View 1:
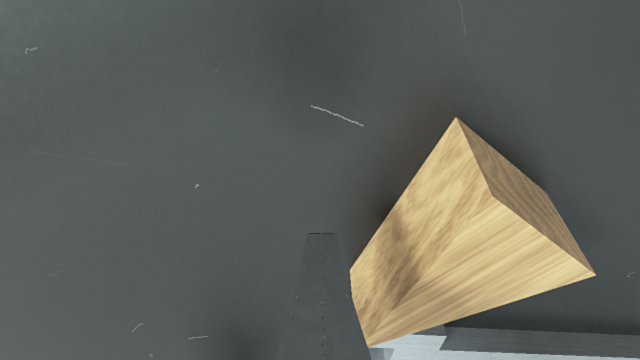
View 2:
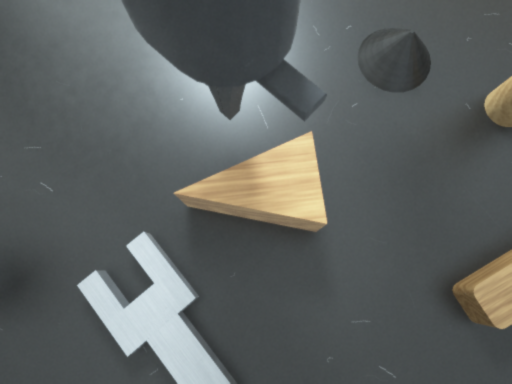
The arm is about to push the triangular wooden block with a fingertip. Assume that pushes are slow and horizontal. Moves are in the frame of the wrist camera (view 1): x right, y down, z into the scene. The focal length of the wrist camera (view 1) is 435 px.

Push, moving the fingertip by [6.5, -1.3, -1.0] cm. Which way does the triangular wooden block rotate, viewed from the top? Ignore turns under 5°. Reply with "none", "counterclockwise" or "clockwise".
clockwise
